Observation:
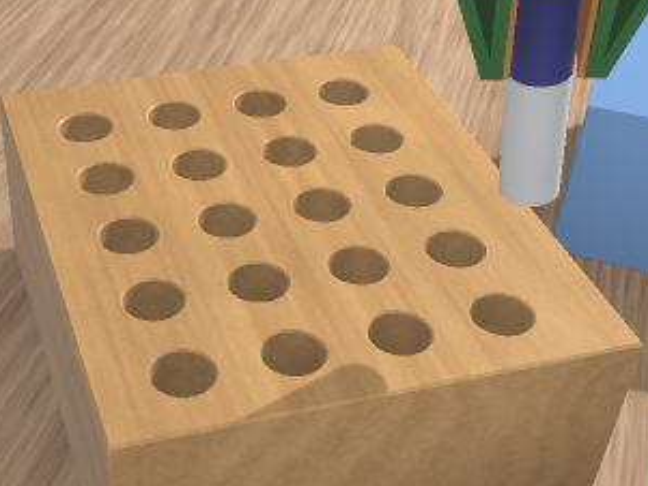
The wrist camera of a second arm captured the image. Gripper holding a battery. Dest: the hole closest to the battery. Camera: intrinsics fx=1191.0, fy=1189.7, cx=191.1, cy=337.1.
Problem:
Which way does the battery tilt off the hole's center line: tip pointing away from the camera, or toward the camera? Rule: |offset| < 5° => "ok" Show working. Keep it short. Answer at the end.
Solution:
Tip at (528,190)
30 mm back along its center line: (542,38)
If it were straight, that would be at (566,36)
The difference has a component of 4.9 px toward the camera
At about 2.93 px/mm, that's 4.9 / 2.93 = 1.7 mm
Its top leans asin(1.7 / 30) = 3° that way, so its tip points away from the camera
So: ok

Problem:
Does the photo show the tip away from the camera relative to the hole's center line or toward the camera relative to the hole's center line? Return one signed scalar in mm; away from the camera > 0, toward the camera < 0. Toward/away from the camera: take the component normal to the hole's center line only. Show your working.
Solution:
Tip at (528,190), hole at (501,313)
Gap along the axis ≈ 25.5 mm
Pushed straight in, it lands at (501,300)
Its miss has a component of 12.9 px away from the camera
Scale that way ≈ 3.31 px/mm
Offset = 12.9 / 3.31 = 3.9 mm
So: 3.9

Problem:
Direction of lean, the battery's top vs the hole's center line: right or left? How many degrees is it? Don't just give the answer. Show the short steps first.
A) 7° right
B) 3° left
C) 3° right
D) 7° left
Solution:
Tip at (528,190)
30 mm back along its center line: (542,38)
If it were straight, that would be at (566,36)
The difference has a component of 22.3 px left
At about 6.43 px/mm, that's 22.3 / 6.43 = 3.5 mm
Its top leans asin(3.5 / 30) = 7° that way, so its tip points right
So: D

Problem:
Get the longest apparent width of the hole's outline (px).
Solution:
64

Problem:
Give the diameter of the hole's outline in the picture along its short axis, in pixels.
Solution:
40

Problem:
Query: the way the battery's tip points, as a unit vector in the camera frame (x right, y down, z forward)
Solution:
[0.11, 0.73, 0.68]
